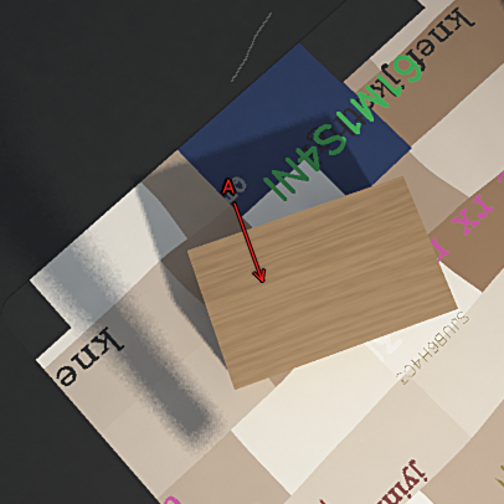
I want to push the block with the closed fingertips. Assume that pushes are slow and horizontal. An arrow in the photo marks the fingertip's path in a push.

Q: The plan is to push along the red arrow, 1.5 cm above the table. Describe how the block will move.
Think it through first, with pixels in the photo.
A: The push goes from (234, 203) to (262, 280).
In the photo, it goes mostly down.
The center of mass is at (316, 285).
The push's line passes left of the center of mass.
Pushing down, left of the center of mass, turns it counterclockwise.
Answer: It slides, and turns counterclockwise by about 25° (seen from above).
